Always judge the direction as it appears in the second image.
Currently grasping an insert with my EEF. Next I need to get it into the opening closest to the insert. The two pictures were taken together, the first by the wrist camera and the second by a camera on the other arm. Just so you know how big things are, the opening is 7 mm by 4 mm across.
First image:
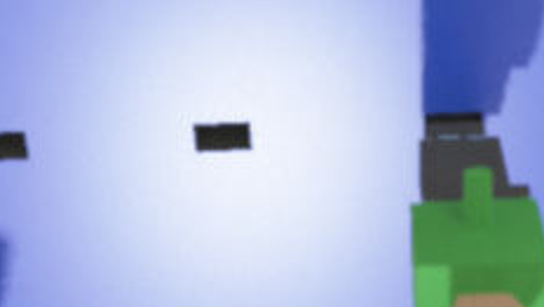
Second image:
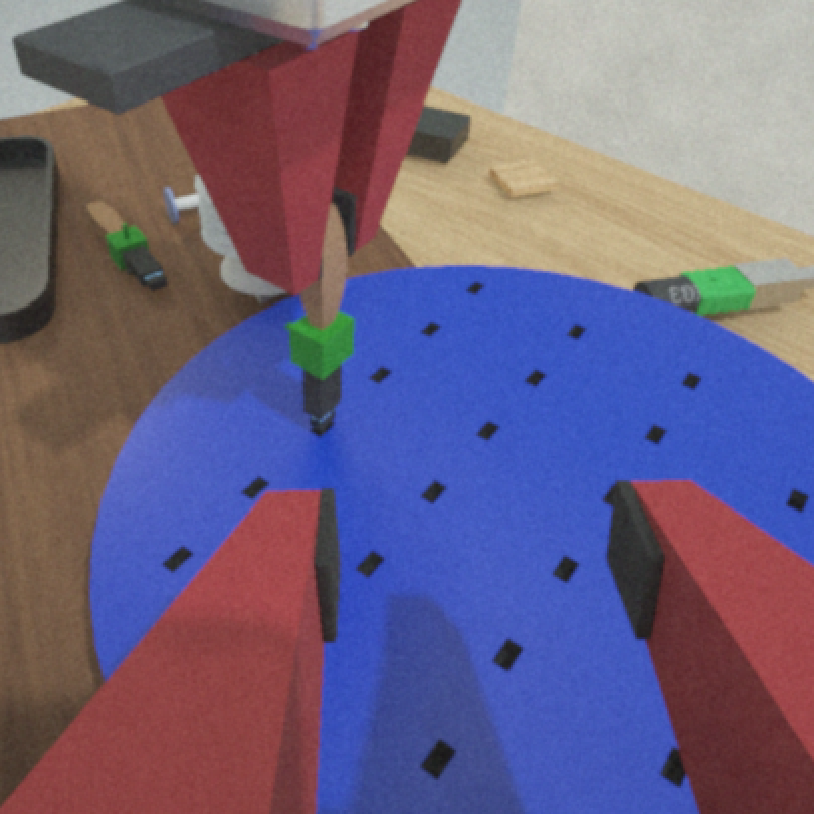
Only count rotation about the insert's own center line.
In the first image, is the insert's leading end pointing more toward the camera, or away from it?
Away

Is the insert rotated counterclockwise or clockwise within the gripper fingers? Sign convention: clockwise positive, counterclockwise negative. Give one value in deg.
0
